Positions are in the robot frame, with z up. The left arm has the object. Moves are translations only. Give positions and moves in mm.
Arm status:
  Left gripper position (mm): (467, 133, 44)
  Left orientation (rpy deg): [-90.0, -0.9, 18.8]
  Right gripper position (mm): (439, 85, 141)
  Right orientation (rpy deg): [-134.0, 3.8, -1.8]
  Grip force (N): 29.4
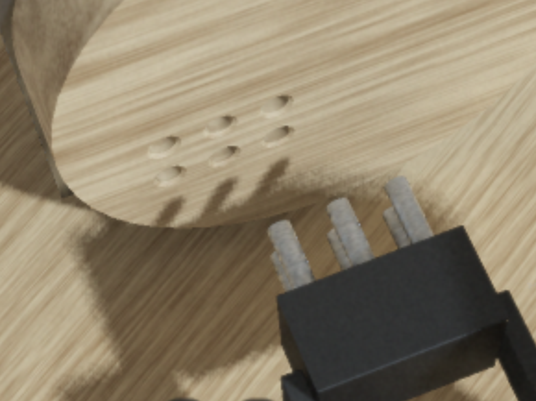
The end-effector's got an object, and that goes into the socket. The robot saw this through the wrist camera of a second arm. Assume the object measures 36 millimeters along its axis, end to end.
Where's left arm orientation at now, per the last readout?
[-90.0, -0.9, 18.8]
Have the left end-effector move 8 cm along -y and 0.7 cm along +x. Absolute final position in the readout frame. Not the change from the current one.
(474, 53, 44)
